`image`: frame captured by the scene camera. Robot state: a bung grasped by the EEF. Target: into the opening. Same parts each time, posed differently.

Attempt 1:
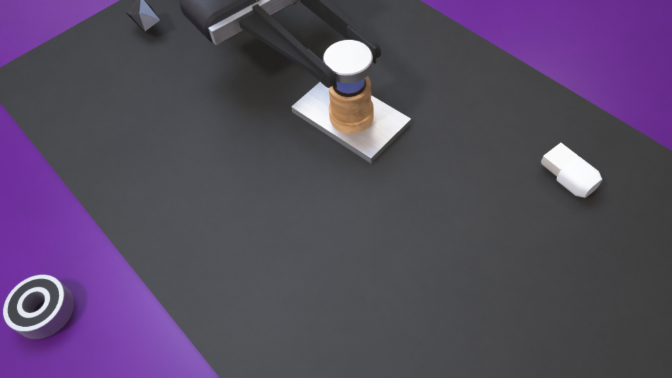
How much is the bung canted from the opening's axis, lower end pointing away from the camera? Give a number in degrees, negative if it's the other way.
0
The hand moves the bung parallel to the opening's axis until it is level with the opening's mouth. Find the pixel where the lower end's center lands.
(349, 84)

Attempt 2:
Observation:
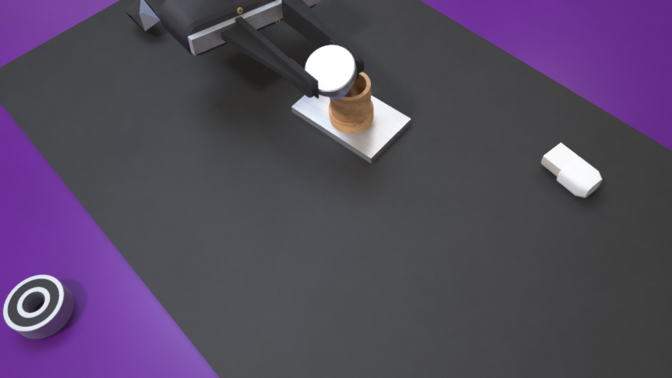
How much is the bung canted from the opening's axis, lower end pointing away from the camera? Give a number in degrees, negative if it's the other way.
17
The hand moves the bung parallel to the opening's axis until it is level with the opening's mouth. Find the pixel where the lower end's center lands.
(337, 95)

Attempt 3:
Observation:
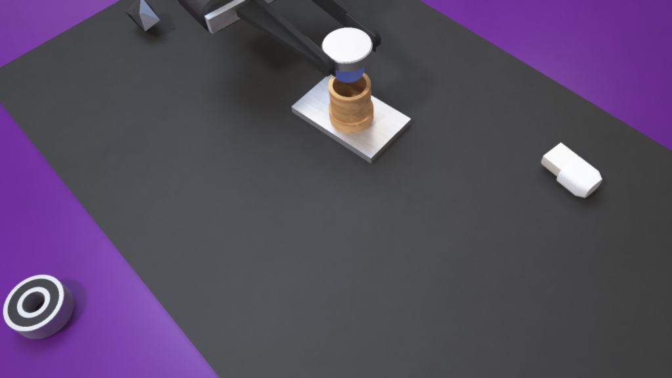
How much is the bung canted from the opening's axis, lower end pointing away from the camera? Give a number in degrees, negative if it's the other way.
0
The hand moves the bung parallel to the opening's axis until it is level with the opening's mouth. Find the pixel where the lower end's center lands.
(349, 84)

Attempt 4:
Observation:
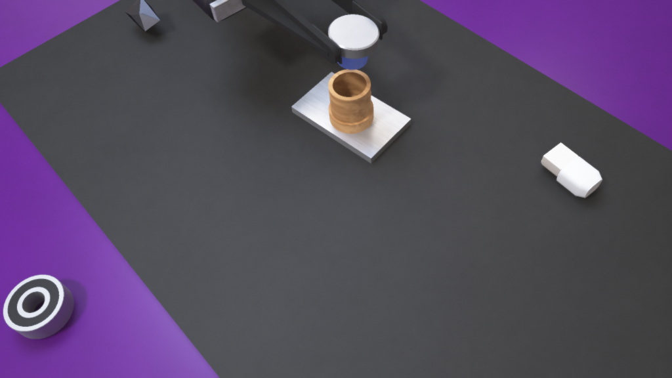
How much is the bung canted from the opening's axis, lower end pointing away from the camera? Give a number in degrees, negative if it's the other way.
1
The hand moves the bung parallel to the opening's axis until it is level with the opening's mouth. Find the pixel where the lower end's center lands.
(353, 78)

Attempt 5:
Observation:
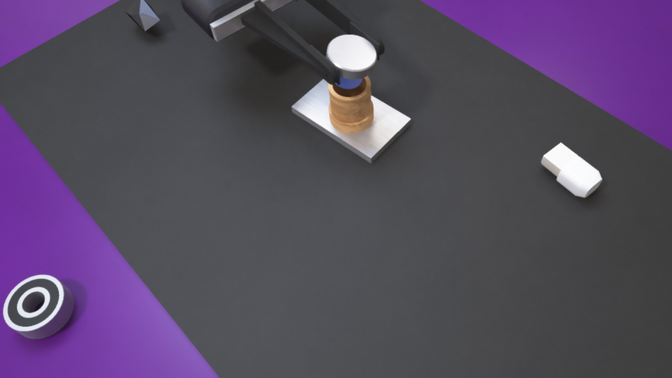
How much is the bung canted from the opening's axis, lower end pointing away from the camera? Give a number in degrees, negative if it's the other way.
2
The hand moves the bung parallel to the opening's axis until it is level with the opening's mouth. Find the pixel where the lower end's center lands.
(347, 85)
